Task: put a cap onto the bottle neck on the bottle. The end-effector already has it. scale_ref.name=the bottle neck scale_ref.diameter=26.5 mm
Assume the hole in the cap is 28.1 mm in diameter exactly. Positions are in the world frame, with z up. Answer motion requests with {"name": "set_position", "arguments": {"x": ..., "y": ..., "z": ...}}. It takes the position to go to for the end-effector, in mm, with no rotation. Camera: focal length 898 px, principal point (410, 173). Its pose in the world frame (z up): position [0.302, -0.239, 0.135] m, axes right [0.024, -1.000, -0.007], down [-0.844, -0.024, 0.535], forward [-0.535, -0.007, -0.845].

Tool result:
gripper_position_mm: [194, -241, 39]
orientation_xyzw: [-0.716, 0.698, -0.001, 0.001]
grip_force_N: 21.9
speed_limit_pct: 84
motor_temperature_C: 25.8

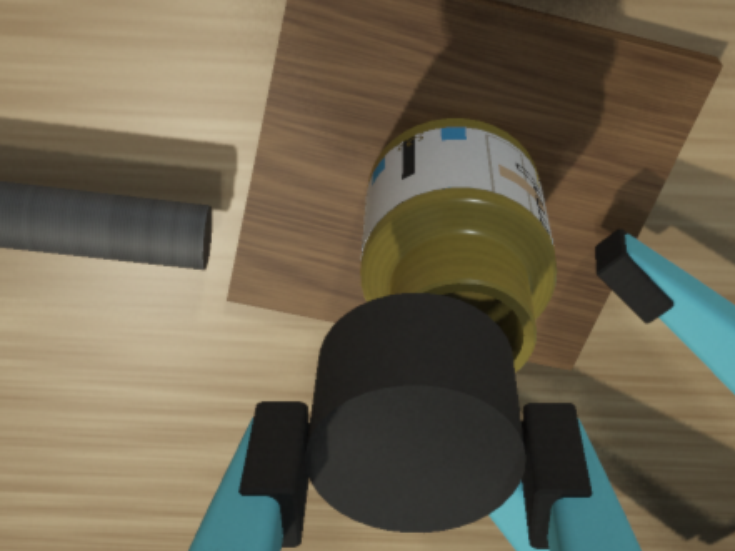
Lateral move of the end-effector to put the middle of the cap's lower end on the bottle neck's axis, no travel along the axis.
{"name": "set_position", "arguments": {"x": 192, "y": -249, "z": 39}}

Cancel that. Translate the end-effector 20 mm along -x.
{"name": "set_position", "arguments": {"x": 174, "y": -241, "z": 39}}
